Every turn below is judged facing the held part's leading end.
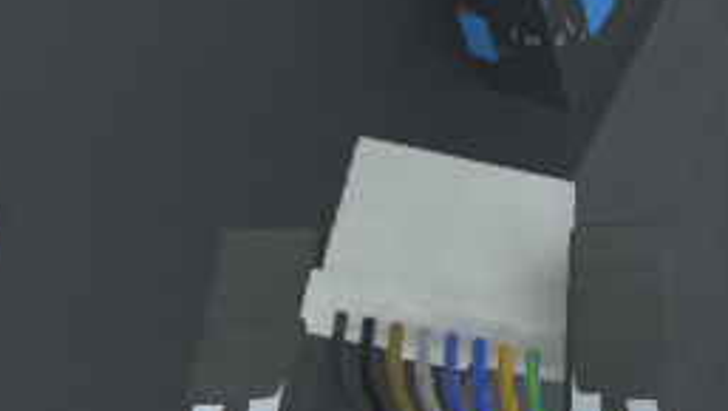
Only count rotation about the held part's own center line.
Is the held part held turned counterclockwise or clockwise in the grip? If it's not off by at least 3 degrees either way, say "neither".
Counterclockwise

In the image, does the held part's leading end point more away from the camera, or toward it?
Away

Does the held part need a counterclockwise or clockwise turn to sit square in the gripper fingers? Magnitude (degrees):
Clockwise, 16 degrees
